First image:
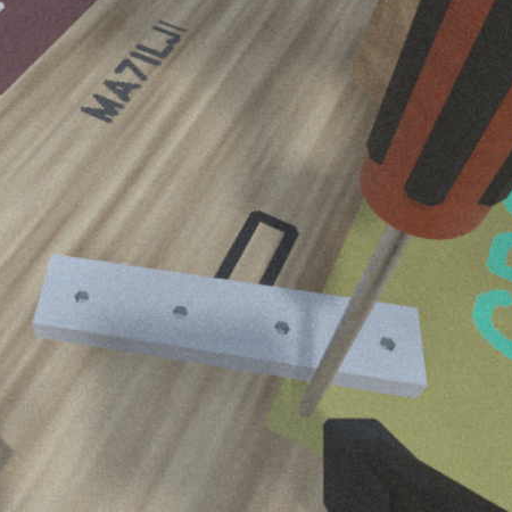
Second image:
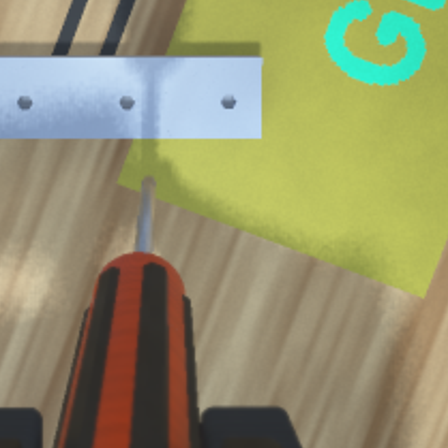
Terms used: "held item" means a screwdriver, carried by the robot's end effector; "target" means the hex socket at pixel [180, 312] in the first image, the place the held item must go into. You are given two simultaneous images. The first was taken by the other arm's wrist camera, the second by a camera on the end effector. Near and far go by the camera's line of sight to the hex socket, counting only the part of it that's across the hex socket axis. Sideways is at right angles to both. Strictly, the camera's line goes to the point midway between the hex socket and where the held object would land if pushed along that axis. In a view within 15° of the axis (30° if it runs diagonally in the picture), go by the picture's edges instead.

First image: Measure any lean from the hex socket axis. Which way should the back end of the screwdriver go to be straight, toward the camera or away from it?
Away from the camera, by 3°.

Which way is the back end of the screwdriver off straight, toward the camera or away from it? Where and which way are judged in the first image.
Toward the camera, by 3°.

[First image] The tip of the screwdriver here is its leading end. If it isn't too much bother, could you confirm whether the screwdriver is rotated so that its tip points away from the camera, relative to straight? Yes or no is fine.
Yes

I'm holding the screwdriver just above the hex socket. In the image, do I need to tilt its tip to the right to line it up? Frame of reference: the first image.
No

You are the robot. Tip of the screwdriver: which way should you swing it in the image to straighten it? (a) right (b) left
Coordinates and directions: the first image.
b

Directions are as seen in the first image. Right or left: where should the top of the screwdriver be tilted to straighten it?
right

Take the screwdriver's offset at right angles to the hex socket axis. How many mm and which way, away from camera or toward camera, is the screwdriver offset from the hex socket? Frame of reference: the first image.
11.8 mm toward the camera.

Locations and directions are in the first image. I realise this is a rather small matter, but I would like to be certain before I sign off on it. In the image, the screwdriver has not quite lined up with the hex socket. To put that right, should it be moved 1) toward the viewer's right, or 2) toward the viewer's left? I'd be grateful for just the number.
2

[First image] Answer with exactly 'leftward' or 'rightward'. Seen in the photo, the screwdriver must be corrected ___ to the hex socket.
leftward
